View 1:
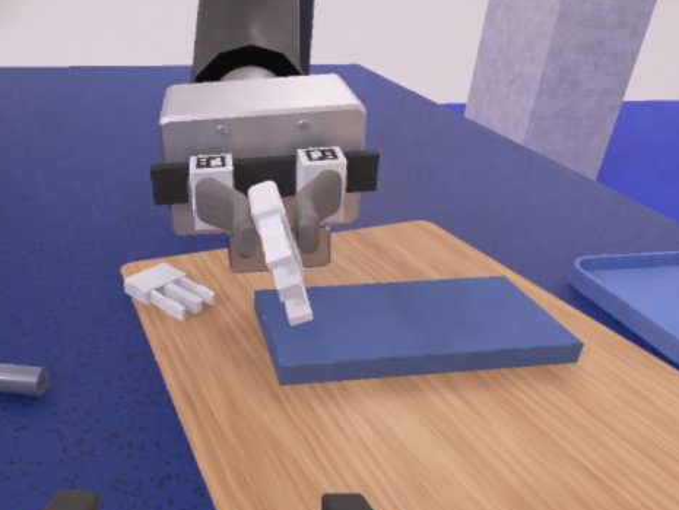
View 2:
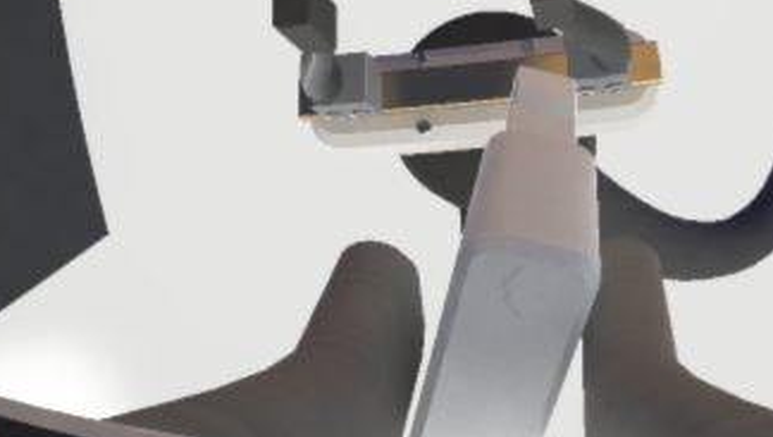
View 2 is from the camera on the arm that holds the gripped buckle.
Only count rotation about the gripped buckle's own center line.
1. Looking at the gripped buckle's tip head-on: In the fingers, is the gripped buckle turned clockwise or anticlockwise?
anticlockwise

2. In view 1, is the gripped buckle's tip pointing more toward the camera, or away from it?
toward

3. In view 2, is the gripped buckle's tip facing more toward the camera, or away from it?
away
